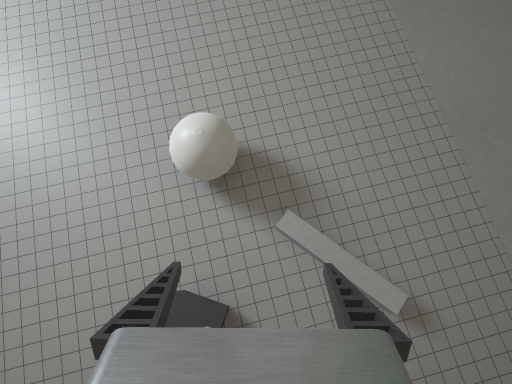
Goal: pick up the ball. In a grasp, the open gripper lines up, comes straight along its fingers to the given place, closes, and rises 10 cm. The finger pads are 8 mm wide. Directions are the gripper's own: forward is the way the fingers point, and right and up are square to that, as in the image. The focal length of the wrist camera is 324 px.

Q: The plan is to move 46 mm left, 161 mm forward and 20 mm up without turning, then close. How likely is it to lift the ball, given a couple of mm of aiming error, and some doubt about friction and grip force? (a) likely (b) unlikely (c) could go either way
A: a
